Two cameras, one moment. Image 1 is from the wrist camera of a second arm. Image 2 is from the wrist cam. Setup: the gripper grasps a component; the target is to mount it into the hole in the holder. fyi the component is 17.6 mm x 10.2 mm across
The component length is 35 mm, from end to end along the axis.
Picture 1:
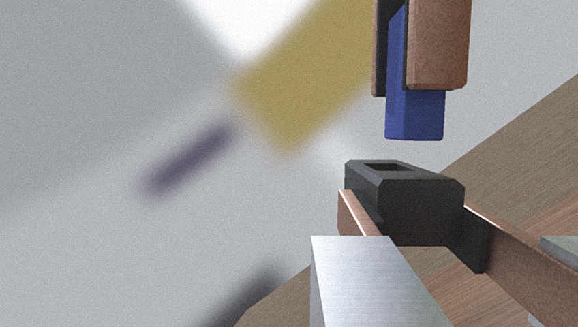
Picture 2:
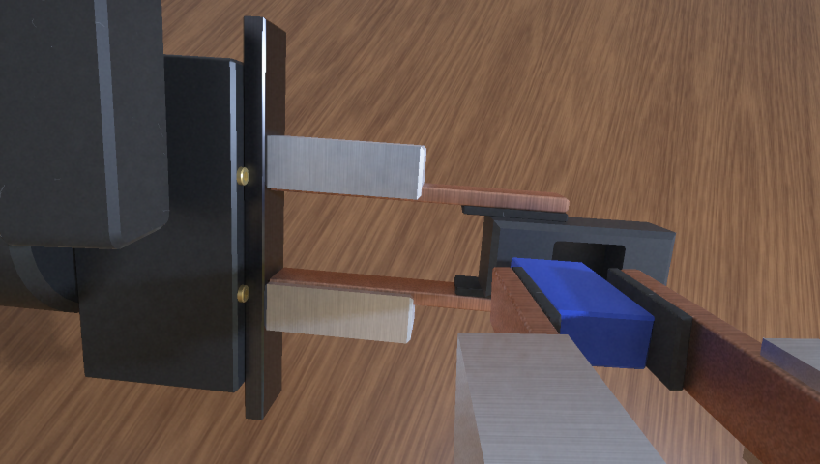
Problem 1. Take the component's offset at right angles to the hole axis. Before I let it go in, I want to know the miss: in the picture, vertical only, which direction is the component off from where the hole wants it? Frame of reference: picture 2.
Down
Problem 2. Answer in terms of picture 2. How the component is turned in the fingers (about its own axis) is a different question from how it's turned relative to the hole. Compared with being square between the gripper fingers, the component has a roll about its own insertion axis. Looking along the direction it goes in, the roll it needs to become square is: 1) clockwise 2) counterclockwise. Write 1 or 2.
2
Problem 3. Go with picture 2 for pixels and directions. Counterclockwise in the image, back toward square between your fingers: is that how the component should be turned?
Yes
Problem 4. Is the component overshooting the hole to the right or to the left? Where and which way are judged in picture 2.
left
